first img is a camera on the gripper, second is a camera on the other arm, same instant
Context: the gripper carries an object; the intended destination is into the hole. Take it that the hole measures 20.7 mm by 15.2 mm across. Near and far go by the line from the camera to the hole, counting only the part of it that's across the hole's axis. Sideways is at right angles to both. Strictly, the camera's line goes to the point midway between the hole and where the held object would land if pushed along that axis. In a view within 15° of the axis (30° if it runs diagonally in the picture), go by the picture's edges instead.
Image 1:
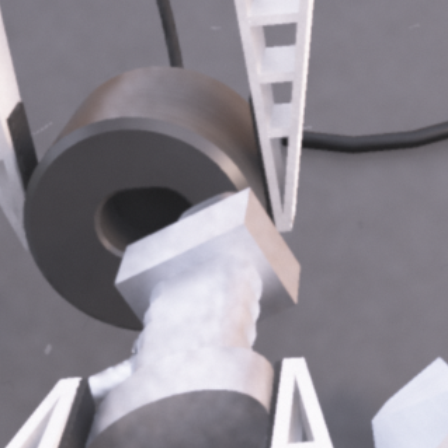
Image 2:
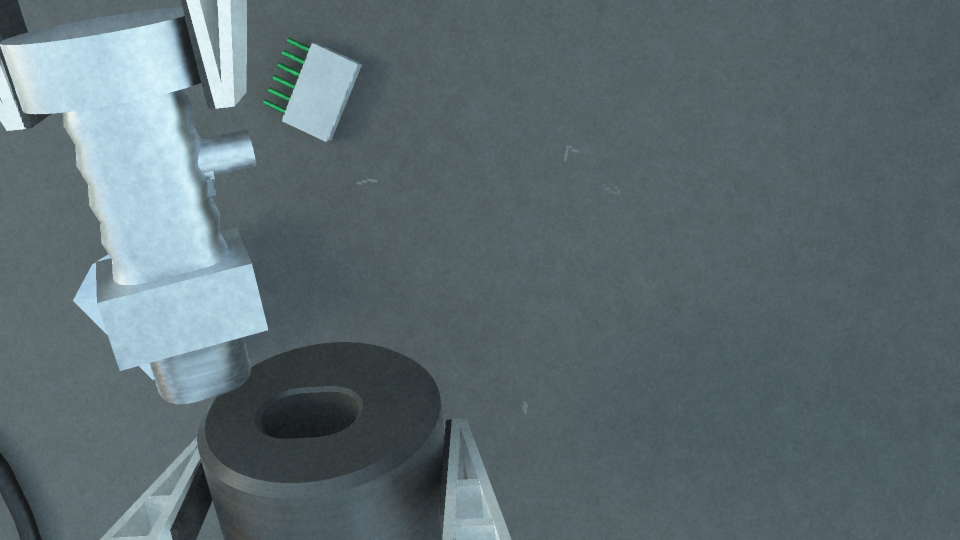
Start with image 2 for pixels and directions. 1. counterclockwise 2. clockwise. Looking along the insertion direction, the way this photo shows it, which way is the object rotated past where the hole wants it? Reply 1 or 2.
1

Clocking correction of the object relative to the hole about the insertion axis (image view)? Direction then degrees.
CW 21.8 deg

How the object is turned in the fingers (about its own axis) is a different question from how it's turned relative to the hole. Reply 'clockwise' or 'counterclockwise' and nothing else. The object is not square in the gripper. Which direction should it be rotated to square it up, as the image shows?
clockwise

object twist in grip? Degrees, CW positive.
-21.8°

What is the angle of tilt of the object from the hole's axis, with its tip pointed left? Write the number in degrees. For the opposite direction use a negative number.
-1.2

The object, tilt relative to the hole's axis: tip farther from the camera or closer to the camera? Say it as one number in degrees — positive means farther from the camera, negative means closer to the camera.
-3.7

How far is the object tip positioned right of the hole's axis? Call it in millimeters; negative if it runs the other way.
-18.3

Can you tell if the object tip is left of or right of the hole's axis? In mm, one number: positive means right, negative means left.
-18.3

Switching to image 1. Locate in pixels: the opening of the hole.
(147, 223)

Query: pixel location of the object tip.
(220, 224)

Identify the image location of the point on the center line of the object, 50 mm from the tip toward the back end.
(190, 368)

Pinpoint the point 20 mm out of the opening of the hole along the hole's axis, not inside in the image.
(126, 267)

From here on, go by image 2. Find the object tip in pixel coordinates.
(206, 382)

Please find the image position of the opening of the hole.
(309, 411)

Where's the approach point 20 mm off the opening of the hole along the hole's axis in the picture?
(292, 331)

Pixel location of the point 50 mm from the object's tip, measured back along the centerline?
(137, 143)

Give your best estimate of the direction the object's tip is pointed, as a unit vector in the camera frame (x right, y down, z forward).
[0.11, 0.89, 0.45]

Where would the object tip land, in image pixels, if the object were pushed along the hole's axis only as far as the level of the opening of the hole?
(218, 428)

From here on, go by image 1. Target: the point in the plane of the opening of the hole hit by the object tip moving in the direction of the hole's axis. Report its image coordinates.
(228, 200)
